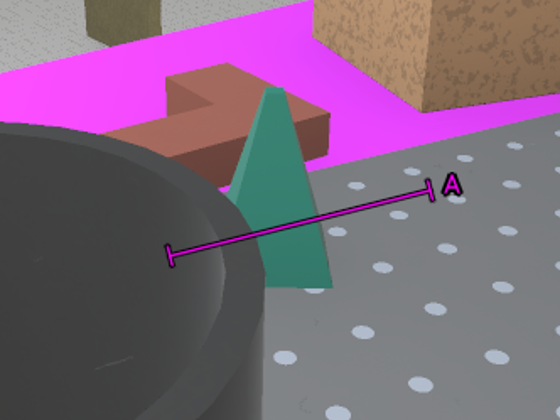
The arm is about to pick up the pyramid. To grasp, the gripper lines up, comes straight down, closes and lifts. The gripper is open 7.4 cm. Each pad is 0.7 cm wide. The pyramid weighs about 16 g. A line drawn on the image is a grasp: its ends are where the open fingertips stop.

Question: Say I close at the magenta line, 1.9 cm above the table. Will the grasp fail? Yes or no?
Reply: Yes
